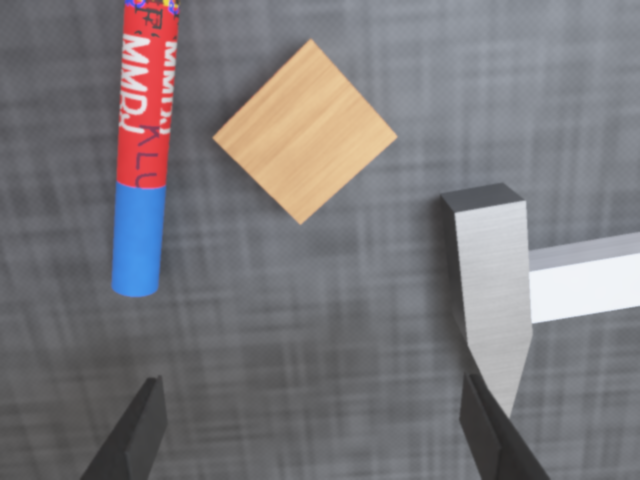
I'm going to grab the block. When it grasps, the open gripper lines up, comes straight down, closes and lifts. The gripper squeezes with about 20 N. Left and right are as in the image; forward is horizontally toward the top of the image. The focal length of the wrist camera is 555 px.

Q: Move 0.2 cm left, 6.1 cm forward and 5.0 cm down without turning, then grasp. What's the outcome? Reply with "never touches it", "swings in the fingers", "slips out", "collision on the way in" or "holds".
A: holds
